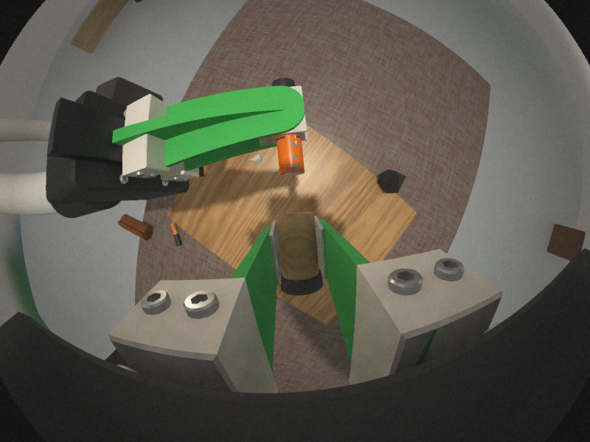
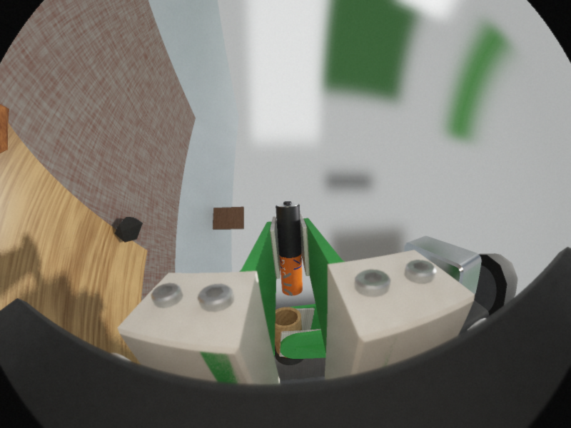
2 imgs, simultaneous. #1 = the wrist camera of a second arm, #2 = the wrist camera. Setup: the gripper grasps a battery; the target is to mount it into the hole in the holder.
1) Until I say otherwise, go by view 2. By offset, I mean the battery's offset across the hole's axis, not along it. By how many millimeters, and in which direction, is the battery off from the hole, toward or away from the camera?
0.8 mm away from the camera
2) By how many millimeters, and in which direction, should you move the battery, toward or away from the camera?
0.8 mm toward the camera
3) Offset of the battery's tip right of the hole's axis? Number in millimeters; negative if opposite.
+5.2
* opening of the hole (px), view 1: [294, 213]
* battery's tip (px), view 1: [292, 174]
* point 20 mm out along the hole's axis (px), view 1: [290, 169]
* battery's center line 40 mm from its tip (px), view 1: [283, 90]
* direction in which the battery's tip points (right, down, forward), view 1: [0.10, 0.99, 0.13]
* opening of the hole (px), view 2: [285, 316]
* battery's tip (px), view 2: [292, 290]
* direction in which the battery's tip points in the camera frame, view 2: [0.06, 0.97, 0.22]
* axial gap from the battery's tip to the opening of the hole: 16.9 mm
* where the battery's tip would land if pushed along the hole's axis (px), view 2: [294, 314]
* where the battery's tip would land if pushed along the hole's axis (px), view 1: [296, 214]
